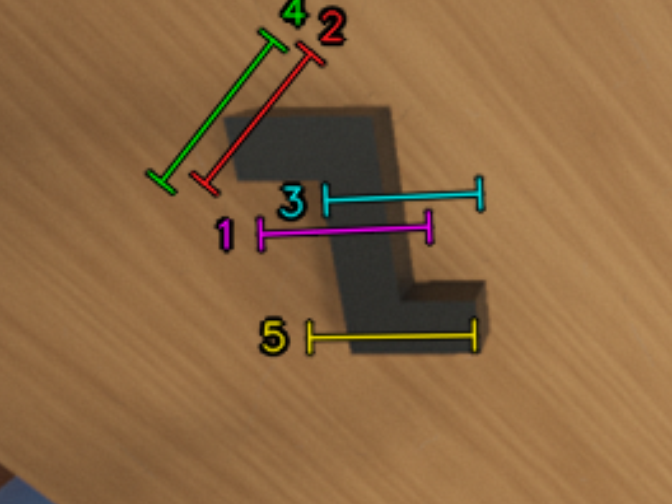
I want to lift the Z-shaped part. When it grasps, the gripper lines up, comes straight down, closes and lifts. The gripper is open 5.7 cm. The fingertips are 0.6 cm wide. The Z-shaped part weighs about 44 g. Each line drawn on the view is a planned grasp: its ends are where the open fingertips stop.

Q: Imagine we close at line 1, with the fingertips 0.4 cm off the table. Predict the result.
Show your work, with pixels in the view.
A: Open fingertips: (260, 234) and (429, 227)
Way in: clear.
The fingers overlap it by 1.6 cm from their tips.
Width at the pads: 1.8 cm
Once gripped, the pads press on it head-on.
Weight: about 44 g
Center of mass: (370, 234), 0.1 cm horizontally from the middle of where it's gripped
The pads can hold that.
Answer: It's held firmly, and lifts cleanly.
